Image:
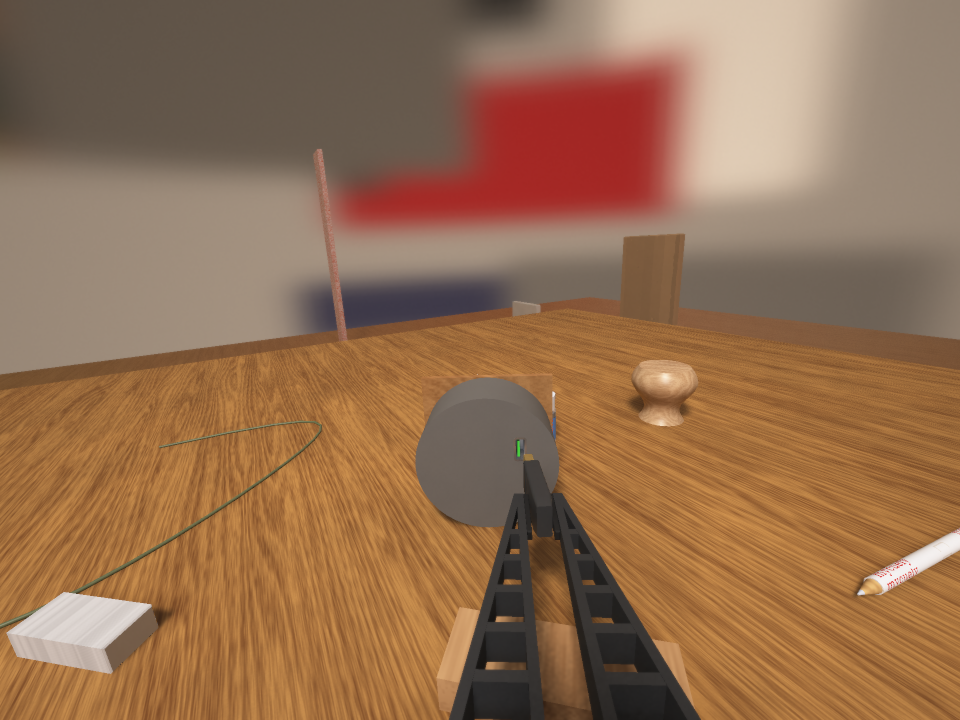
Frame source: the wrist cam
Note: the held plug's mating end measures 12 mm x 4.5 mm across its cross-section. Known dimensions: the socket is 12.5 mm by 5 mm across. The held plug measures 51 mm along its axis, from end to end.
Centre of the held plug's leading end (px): (528, 464)
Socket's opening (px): (520, 449)
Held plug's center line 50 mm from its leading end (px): (544, 520)
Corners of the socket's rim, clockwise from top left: (515, 439), (524, 439), (524, 459), (516, 459)
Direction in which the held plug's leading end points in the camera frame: [-0.02, -0.20, 0.98]
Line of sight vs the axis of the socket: 28.2 degrees
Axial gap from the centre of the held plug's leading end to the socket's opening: 18.0 mm
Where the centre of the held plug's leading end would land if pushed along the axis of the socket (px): (526, 448)

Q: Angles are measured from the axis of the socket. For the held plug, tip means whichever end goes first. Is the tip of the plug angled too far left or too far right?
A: Too far left

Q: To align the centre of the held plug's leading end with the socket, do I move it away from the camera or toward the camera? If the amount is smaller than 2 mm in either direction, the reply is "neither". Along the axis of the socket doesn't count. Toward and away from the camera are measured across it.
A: neither

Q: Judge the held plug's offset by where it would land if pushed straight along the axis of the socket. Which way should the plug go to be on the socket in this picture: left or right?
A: left

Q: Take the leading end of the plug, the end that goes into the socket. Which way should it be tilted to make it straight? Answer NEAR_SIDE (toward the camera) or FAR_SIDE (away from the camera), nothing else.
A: NEAR_SIDE

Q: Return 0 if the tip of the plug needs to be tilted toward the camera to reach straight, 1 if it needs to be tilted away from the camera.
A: 0

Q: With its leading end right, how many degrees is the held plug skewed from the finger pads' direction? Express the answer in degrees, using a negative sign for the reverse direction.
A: -4.1

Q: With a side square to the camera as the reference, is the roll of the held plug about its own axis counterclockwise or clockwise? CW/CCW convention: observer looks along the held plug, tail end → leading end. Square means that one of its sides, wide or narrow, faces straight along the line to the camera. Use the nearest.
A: Clockwise
